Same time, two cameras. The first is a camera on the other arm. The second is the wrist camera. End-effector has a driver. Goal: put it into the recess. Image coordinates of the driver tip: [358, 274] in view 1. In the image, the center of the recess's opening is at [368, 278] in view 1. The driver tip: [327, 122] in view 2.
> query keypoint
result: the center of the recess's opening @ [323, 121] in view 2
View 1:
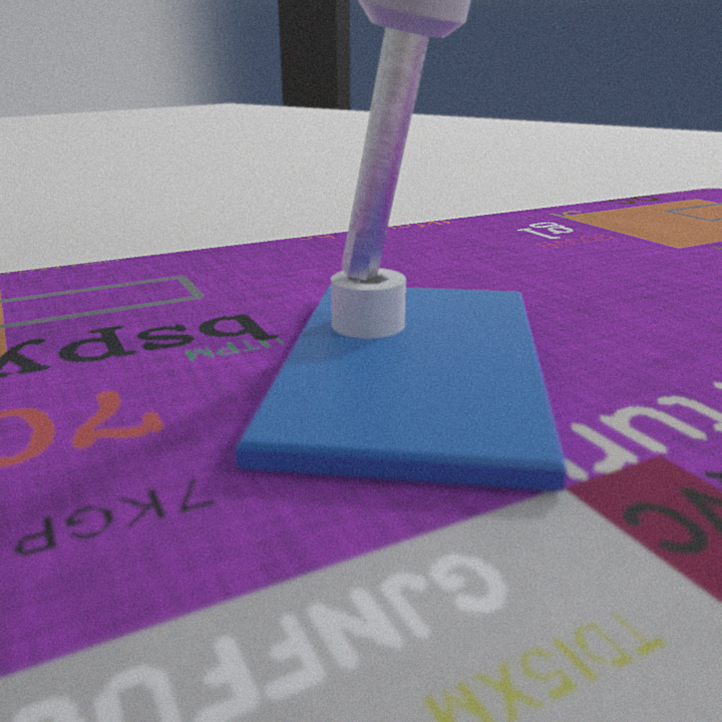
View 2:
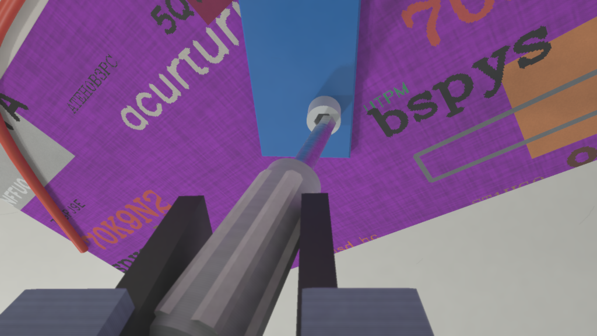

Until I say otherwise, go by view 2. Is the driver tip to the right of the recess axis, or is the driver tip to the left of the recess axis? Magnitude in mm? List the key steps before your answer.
Leading end at [327, 122], recess at [323, 121]
Gap along the axis ≈ 0.8 mm
Pushed straight in, it lands at [328, 121]
Its miss has a component of 4.4 px to the right
Scale that way ≈ 2.21 px/mm
Offset = 4.4 / 2.21 = 2.0 mm
=> Right, 2.0 mm
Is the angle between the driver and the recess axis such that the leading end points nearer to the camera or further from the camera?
Further
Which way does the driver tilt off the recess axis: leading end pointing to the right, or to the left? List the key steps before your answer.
Leading end at [327, 122]
50 mm back along its center line: [292, 184]
If it were straight, that would be at [323, 198]
The difference has a component of 32.0 px to the left
At about 3.11 px/mm, that's 32.0 / 3.11 = 10.3 mm
Its back end leans asin(10.3 / 50) = 12° that way, so its leading end points to the right
=> Right
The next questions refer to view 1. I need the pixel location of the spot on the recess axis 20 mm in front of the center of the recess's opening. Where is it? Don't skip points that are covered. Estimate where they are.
[368, 180]
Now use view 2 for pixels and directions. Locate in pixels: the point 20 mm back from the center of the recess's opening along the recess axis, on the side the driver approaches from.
[321, 145]
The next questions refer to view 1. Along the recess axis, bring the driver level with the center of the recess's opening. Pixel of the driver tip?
[358, 278]
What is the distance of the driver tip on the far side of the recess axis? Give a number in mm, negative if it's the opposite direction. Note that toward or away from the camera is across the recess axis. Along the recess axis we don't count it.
0.2
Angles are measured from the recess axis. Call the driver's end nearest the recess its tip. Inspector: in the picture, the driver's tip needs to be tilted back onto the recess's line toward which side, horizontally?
Right
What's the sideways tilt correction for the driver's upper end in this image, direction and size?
Left, 11°
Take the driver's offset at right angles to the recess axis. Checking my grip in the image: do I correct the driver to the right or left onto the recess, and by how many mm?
Right, 2.0 mm
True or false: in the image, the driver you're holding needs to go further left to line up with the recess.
False
